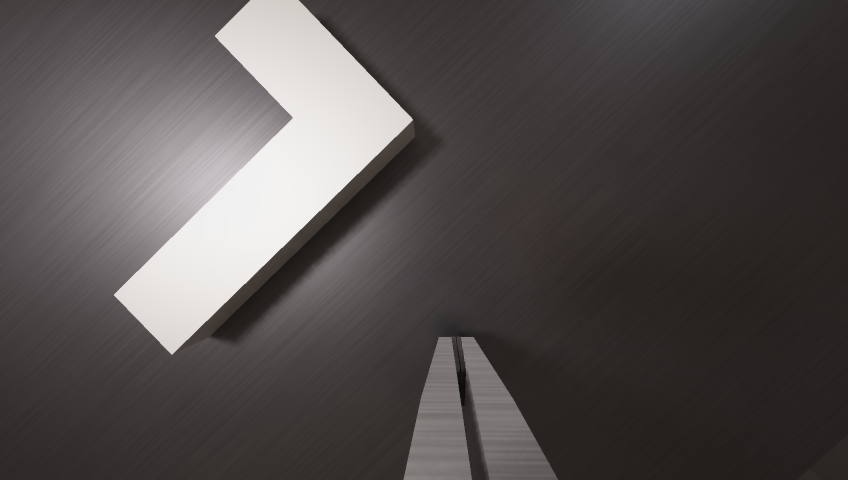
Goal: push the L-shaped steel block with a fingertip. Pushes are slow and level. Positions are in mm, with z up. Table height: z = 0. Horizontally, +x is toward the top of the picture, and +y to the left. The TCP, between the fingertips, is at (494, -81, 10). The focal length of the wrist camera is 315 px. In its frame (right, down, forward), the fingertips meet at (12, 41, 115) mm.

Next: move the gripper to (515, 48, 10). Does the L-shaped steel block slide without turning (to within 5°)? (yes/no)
no
